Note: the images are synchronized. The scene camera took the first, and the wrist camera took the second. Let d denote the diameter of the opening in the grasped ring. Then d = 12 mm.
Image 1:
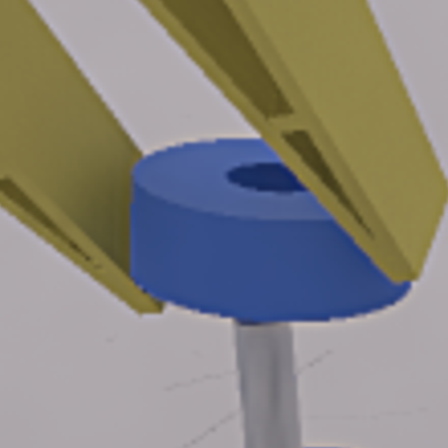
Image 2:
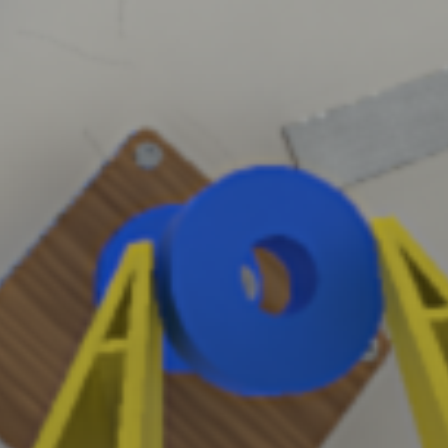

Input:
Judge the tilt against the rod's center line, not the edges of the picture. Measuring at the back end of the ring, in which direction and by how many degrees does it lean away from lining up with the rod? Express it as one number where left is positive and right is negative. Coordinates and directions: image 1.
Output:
-8°

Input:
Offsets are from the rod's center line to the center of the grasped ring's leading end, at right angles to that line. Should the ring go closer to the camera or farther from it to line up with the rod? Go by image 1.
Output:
Farther

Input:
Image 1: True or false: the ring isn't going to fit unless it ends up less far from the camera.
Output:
False

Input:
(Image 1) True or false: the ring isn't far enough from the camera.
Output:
True

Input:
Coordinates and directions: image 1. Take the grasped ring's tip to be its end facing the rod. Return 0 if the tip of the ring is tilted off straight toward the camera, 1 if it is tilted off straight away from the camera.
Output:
0

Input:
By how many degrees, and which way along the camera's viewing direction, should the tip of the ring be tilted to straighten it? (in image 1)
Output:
2° away from the camera

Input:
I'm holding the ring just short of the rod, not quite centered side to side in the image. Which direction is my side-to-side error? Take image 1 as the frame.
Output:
Rightward.
